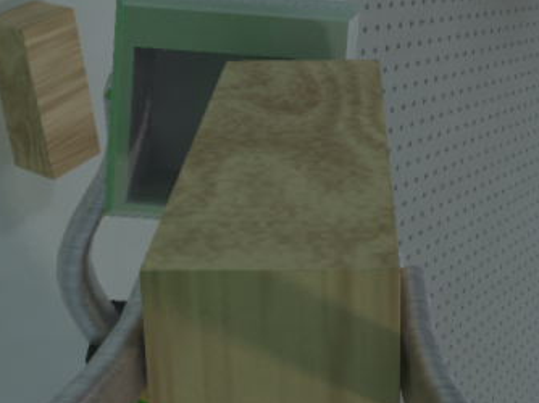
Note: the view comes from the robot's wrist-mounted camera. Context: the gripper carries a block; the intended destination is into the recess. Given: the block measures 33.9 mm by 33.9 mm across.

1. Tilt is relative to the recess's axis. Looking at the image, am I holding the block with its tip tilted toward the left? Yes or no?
No

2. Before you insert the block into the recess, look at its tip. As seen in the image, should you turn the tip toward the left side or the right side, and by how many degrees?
The left side, 2 degrees

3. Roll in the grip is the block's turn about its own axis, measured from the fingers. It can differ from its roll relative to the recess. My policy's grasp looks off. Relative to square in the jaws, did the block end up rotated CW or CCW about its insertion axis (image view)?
CCW

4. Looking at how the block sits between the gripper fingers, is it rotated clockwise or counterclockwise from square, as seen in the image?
Counterclockwise

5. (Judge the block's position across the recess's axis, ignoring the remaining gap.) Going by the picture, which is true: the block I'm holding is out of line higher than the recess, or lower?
higher

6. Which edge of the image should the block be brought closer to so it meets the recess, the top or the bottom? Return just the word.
bottom

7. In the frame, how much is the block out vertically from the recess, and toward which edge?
1.1 mm, toward the top edge

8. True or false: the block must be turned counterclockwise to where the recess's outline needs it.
False

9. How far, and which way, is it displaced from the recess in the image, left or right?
22.1 mm right

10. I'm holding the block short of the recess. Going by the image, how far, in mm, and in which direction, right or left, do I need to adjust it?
22.1 mm, left

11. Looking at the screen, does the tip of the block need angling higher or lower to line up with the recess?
Lower

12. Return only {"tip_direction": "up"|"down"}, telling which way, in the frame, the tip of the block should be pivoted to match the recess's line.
{"tip_direction": "down"}

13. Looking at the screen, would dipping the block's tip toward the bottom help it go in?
Yes
